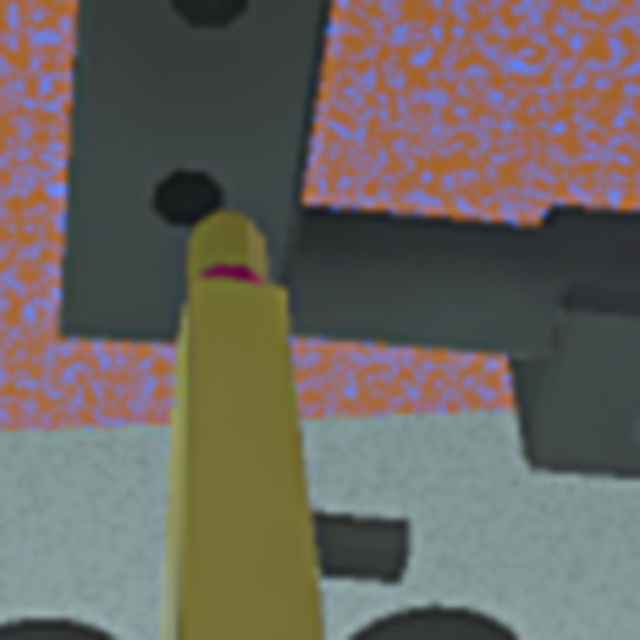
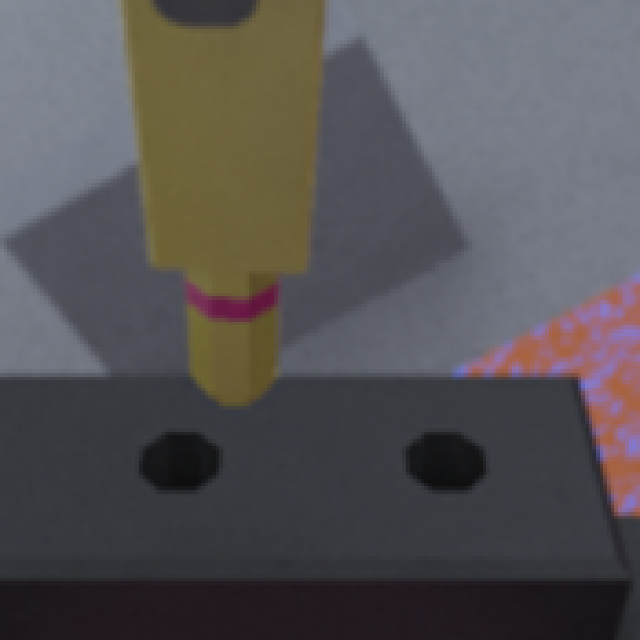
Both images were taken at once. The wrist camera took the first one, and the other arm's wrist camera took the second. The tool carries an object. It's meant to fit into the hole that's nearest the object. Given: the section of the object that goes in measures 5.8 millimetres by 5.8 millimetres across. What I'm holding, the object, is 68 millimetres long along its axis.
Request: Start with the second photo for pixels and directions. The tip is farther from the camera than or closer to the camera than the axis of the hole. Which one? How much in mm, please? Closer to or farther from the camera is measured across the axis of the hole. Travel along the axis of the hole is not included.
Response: 2.9 mm closer

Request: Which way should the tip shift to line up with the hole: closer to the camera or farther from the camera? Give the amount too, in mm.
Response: 2.9 mm farther

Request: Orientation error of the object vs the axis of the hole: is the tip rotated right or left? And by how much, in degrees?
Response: 0.6° left
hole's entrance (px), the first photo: (188, 199)
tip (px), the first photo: (226, 231)
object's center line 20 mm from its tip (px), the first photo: (230, 393)
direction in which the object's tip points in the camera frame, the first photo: [-0.03, -0.61, 0.79]
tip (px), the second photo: (235, 386)
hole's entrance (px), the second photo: (180, 461)
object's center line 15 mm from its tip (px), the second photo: (232, 207)
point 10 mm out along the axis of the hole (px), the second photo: (172, 365)
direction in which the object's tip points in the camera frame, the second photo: [-0.01, 0.77, 0.64]
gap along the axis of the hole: 10.4 mm
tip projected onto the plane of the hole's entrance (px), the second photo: (238, 486)
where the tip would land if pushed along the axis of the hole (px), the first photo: (222, 158)

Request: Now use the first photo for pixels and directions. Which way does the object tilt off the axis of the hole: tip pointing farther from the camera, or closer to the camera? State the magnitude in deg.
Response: 0.6° farther

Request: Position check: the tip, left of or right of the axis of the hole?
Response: right

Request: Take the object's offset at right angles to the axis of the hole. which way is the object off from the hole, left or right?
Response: right
